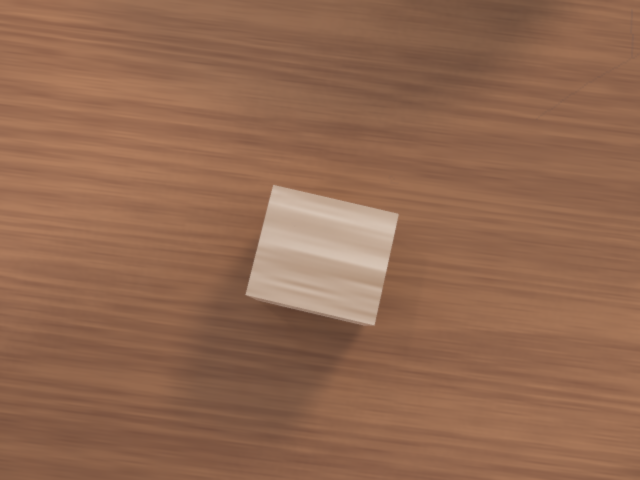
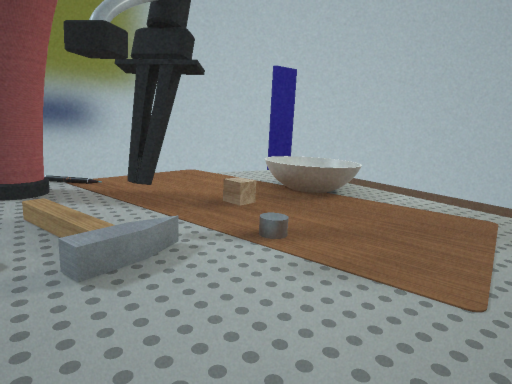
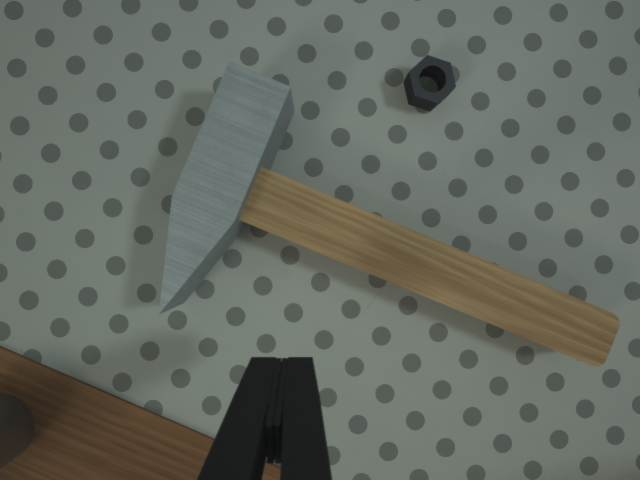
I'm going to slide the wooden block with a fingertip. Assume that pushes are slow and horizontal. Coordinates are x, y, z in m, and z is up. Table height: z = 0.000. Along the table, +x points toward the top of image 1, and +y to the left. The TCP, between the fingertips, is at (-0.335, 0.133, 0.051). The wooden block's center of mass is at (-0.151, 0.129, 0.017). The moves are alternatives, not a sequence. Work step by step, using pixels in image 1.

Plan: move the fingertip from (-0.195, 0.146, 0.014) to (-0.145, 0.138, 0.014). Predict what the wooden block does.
Center of mass: (322, 260)
Path: (265, 400) to (292, 241)
Looking along the push, its line passes 0.010 m left of the center of mass.
Pushing on the left turns it clockwise.
Answer: It slides, and turns clockwise by about 55° (seen from above).

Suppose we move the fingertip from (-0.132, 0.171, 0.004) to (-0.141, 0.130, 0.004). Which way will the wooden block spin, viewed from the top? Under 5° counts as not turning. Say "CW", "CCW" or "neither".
Center of mass: (322, 260)
Path: (197, 206) to (317, 234)
Looking along the push, its line passes 0.010 m left of the center of mass.
Pushing on the left turns it clockwise.
Answer: CW

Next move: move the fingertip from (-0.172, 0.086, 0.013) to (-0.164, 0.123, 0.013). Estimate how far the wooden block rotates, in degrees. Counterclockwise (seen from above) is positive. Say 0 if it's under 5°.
Center of mass: (322, 260)
Path: (458, 327) to (339, 299)
Looking along the push, its line passes 0.010 m left of the center of mass.
Pushing on the left turns it clockwise.
Answer: -24
